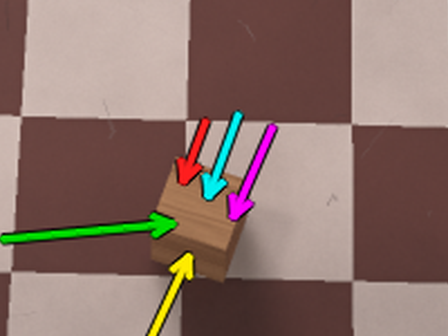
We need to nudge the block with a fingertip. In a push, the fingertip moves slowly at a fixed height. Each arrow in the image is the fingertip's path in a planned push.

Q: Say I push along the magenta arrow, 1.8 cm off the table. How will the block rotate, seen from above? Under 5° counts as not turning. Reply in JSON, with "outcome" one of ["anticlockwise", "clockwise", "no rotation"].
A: {"outcome": "clockwise"}
